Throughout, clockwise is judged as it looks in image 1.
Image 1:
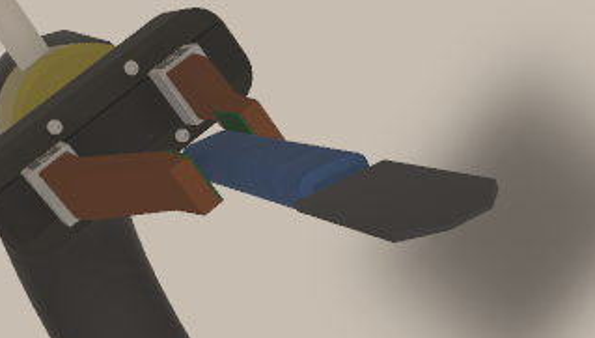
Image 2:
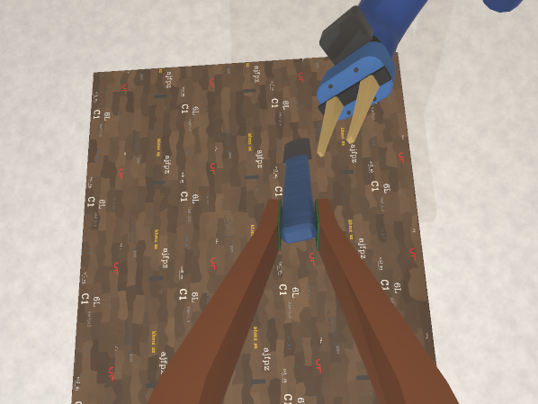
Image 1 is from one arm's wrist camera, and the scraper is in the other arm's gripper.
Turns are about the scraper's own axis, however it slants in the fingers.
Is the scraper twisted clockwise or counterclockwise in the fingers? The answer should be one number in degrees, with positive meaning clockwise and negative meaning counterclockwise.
14
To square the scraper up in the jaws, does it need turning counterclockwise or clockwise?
Counterclockwise
